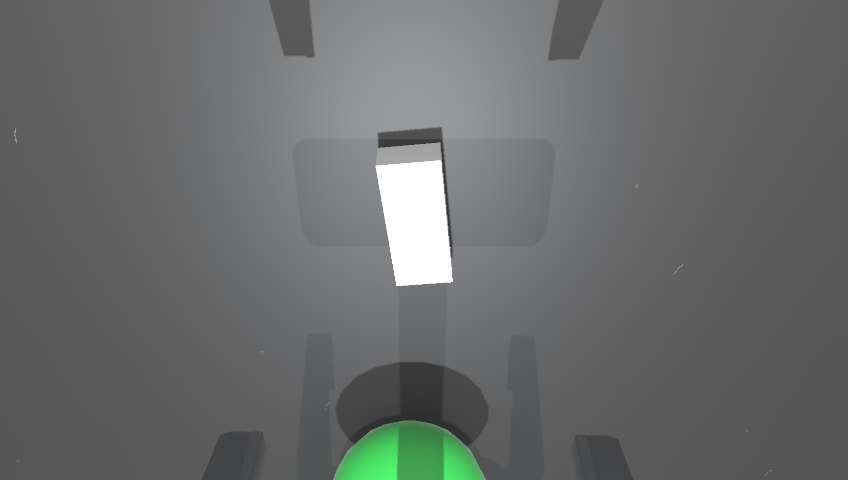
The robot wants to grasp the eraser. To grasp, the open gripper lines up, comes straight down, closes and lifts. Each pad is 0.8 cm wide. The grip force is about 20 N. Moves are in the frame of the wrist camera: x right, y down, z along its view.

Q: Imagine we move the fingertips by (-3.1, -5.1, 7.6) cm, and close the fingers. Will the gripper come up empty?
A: Yes

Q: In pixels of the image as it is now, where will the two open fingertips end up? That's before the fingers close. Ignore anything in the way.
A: (235, 217) and (426, 219)
